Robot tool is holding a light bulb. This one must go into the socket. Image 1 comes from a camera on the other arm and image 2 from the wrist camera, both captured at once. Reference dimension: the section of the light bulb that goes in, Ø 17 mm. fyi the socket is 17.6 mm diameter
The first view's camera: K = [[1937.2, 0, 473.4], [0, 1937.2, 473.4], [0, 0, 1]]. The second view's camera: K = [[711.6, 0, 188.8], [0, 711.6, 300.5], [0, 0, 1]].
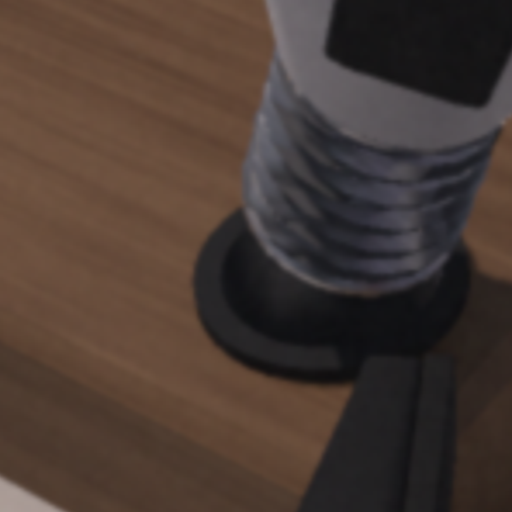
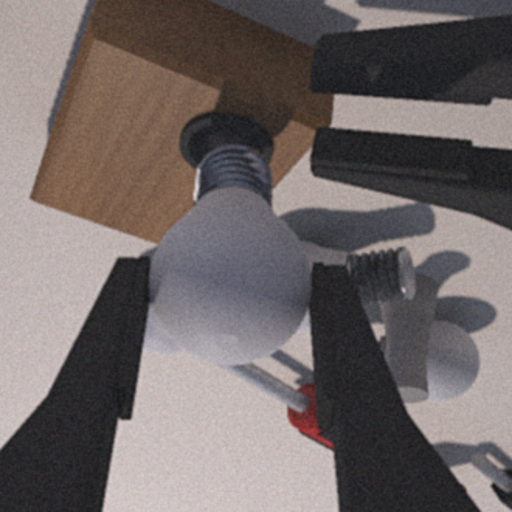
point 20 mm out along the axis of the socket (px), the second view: (213, 221)
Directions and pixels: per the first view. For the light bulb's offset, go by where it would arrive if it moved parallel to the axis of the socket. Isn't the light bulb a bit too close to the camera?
Yes
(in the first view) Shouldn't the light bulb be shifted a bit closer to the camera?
No
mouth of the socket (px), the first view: (330, 268)
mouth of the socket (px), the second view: (225, 150)
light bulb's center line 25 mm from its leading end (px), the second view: (231, 246)
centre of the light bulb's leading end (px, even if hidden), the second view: (234, 175)
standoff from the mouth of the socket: 0.93 cm
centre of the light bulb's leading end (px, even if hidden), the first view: (350, 210)
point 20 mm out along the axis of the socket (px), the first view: (305, 64)
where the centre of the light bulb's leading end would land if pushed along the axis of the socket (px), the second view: (239, 143)
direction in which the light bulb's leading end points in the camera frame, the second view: [0.07, -0.69, 0.72]
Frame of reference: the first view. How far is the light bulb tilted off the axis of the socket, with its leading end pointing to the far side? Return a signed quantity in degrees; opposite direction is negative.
11
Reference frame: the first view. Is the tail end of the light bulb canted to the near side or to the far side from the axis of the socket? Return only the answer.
near side
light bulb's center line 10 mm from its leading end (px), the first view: (378, 120)
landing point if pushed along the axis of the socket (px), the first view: (360, 300)
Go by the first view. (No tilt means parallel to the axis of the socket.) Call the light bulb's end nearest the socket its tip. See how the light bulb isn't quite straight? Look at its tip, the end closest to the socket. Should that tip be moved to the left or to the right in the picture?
Right
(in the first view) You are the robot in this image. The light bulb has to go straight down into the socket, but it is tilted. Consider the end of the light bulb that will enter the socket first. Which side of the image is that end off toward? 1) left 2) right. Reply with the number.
1
